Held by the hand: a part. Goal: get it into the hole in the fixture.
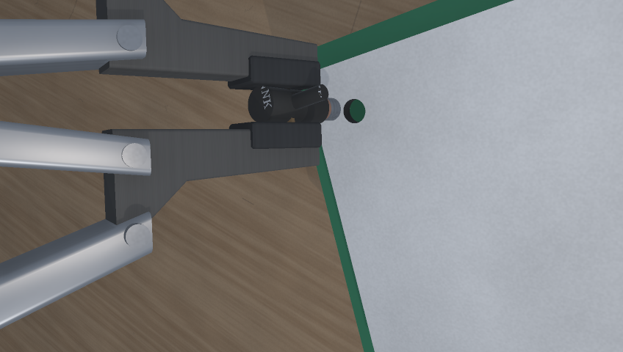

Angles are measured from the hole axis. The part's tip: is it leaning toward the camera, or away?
toward
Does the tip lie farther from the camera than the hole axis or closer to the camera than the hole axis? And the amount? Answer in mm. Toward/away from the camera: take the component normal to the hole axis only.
Farther, 3.0 mm
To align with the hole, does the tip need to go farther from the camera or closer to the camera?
Closer
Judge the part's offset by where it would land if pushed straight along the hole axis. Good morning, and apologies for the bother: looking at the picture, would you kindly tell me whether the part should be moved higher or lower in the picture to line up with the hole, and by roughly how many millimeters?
Lower, by 1.3 mm
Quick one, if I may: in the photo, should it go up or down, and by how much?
Down, 1.3 mm
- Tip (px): (332, 109)
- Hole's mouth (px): (354, 111)
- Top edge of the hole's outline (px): (352, 99)
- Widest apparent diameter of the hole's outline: 25 px
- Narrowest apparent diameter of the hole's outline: 22 px
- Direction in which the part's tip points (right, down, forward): [0.63, -0.06, 0.77]
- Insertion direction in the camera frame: [0.51, -0.17, 0.84]
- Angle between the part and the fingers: 18°
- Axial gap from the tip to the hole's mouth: 6.9 mm
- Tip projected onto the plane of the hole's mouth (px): (343, 107)
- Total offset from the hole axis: 3.3 mm
